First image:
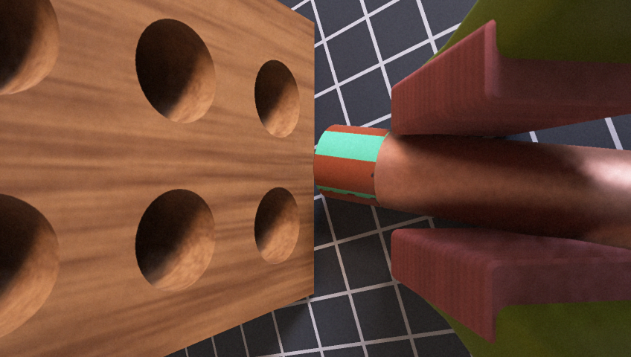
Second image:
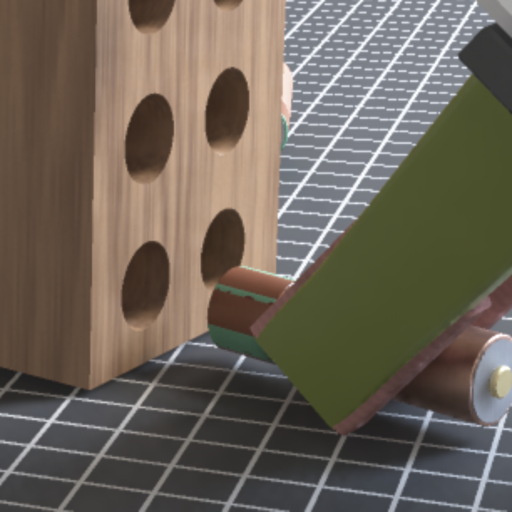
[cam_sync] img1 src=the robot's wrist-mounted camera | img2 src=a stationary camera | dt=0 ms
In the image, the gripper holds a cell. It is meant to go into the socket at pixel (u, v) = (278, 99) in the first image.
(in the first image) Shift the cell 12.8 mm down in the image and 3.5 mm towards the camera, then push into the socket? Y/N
No. That move goes the wrong way. Tilt the cell's rear end 8° up in the image, pivoting on its leading end. Shift the cell 12.8 mm up in the image and 3.5 mm towards the camera. Then guide it straight in.
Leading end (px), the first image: x=331, y=160
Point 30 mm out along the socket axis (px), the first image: x=429, y=81
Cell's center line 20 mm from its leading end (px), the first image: x=431, y=174
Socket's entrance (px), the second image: x=223, y=251
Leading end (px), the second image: x=232, y=307
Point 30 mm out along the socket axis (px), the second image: x=382, y=284
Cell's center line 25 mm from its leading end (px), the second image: x=358, y=342
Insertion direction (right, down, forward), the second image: [-0.77, -0.13, 0.62]
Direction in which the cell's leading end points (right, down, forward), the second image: [-0.67, -0.14, 0.73]
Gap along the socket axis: 9.0 mm
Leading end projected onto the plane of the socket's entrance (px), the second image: x=185, y=297
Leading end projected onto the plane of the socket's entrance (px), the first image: x=293, y=161
